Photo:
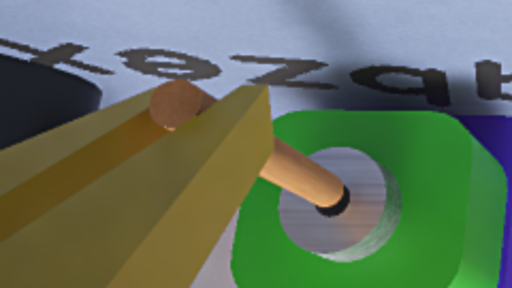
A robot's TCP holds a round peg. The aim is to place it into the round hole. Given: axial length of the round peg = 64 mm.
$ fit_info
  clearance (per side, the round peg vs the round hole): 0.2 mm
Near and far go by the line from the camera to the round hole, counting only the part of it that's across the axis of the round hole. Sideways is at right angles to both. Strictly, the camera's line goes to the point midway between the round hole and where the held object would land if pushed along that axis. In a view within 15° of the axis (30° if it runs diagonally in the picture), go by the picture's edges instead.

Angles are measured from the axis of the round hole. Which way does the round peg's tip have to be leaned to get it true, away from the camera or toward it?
Toward

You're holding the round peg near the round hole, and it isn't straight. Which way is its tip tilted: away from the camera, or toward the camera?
away

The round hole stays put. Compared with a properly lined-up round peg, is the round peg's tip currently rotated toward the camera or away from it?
The tip is rotated 7.8° away from the camera.

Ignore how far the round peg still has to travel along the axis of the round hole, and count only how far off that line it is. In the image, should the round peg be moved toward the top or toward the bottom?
Bottom
